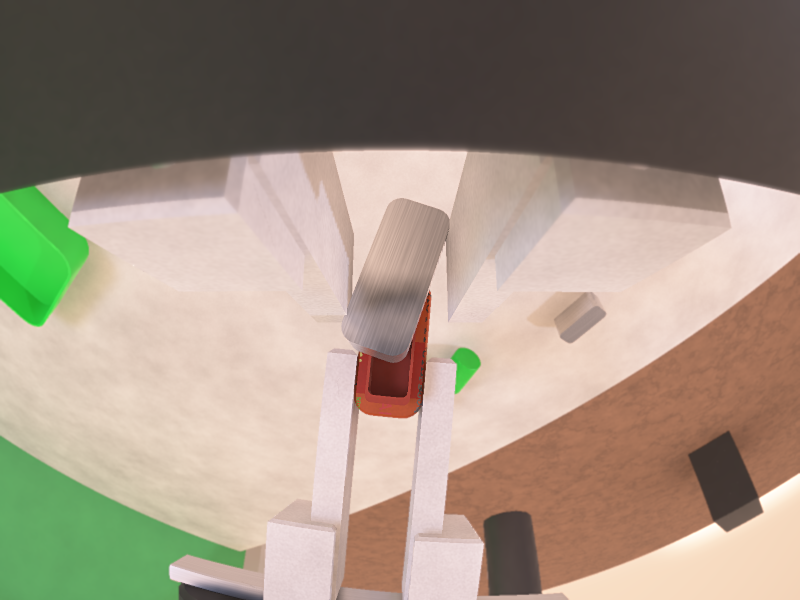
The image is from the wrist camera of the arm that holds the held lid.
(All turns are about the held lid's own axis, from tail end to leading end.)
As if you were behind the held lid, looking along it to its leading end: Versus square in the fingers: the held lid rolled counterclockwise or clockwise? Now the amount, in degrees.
Clockwise, 19°

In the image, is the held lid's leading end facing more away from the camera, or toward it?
Away

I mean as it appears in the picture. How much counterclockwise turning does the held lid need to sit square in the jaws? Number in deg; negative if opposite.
19
